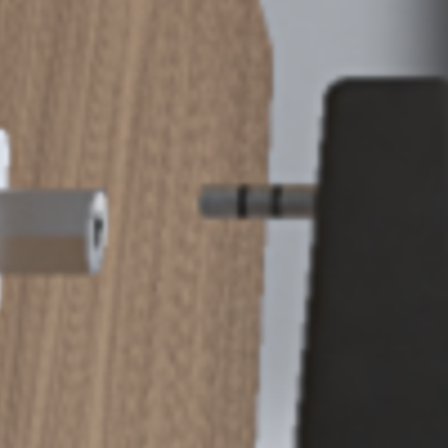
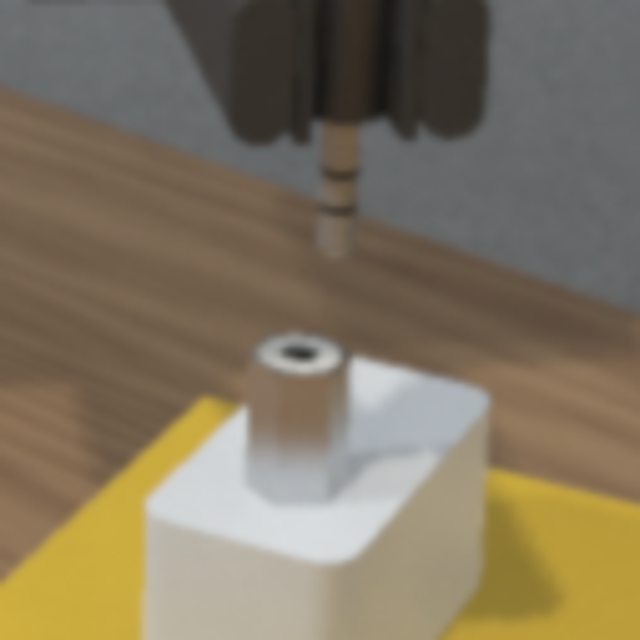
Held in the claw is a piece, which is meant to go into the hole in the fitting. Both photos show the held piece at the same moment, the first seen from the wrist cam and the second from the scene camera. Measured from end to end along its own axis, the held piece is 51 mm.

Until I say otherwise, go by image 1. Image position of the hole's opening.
(97, 230)
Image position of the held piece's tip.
(199, 201)
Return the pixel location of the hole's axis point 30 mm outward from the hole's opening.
(382, 230)
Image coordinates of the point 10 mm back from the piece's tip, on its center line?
(294, 201)
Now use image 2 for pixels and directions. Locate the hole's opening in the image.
(300, 354)
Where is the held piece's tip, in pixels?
(336, 251)
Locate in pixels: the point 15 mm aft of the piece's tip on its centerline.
(342, 99)
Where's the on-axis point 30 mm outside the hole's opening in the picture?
(311, 52)
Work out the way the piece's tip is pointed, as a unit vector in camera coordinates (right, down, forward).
[0.00, 0.97, 0.25]
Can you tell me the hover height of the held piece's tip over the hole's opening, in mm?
10.8
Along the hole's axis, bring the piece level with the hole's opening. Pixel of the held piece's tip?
(332, 357)
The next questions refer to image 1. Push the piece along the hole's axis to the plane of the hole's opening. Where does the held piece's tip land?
(97, 201)
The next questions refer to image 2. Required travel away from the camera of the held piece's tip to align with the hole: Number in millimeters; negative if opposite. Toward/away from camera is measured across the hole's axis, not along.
0.4
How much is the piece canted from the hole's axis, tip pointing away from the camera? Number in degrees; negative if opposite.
0
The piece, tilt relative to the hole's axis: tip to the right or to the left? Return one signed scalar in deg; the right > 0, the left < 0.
0
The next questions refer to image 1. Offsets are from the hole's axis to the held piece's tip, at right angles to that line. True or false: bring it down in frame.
True
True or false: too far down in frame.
False
